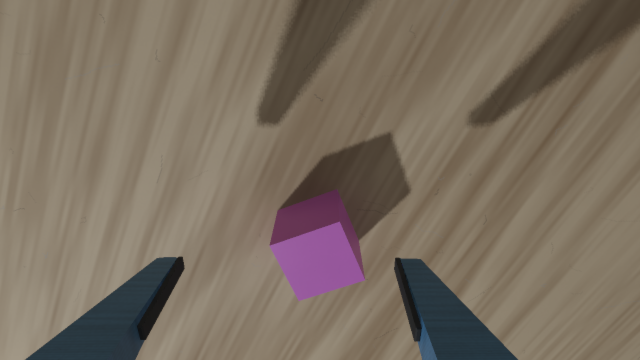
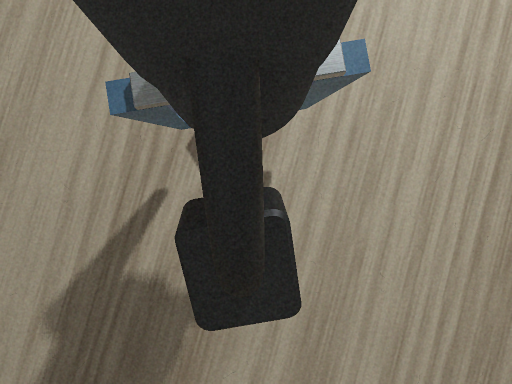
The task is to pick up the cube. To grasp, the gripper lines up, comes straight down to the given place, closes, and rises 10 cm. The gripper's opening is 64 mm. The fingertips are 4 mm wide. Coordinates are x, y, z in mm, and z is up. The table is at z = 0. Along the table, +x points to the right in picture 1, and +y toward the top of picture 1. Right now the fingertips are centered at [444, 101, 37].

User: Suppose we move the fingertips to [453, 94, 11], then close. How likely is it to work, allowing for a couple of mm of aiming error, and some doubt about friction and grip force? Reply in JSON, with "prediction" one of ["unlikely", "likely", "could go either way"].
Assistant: {"prediction": "likely"}

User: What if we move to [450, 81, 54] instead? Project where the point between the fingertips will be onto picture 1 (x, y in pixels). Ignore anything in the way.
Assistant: [306, 356]

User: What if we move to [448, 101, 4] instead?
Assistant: [307, 210]

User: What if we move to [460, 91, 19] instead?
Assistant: [337, 255]
